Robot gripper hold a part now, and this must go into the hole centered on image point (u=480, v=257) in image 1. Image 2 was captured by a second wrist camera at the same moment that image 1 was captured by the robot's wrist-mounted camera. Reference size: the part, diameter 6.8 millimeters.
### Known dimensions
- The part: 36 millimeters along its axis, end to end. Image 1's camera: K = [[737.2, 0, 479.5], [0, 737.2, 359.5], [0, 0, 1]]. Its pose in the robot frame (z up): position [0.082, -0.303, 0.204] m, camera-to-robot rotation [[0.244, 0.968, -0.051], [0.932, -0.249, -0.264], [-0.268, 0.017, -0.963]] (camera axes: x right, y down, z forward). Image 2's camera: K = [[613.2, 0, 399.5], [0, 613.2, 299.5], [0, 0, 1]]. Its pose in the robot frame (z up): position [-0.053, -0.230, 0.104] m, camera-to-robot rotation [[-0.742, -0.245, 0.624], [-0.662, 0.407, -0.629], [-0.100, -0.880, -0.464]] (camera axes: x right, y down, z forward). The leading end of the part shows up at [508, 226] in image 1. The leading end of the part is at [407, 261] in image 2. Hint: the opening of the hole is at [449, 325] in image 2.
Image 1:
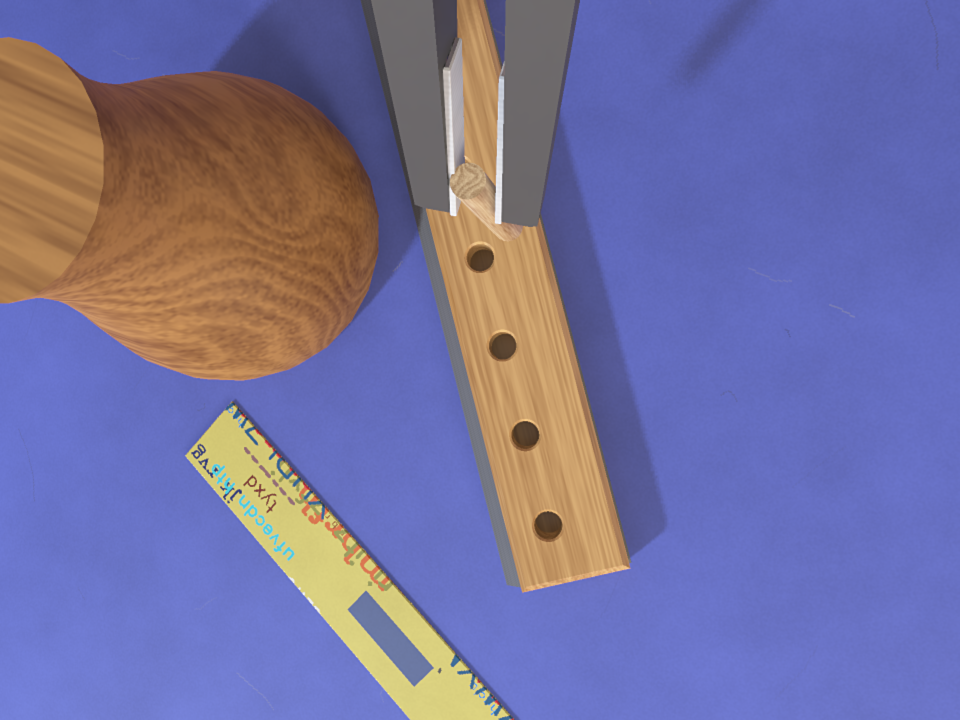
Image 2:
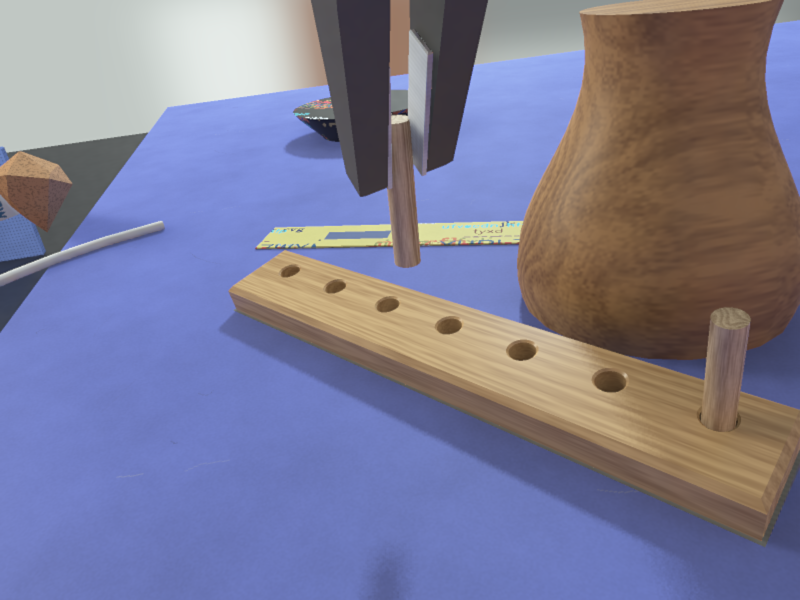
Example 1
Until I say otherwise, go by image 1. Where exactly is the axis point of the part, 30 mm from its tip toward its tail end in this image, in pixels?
[476, 190]

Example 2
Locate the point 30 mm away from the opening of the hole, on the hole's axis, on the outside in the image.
[466, 235]

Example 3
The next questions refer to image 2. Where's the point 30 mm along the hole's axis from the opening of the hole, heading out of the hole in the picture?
[430, 236]

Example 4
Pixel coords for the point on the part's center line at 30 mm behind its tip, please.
[397, 147]

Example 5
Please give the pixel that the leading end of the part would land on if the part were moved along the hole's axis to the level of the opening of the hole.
[428, 344]

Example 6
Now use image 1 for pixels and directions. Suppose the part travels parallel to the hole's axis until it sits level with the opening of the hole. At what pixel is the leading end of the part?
[515, 248]

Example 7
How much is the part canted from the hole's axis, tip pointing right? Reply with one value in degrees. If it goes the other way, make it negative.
8

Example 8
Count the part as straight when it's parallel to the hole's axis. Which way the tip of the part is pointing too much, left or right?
It points too much to the right.

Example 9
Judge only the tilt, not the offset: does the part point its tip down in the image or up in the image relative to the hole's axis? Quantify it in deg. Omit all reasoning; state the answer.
down, 1 deg

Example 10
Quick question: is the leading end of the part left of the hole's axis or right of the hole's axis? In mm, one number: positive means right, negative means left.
9

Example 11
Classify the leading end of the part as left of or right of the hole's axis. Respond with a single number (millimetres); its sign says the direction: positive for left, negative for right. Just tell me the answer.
-9

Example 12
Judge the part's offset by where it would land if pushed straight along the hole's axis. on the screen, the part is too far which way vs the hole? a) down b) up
b
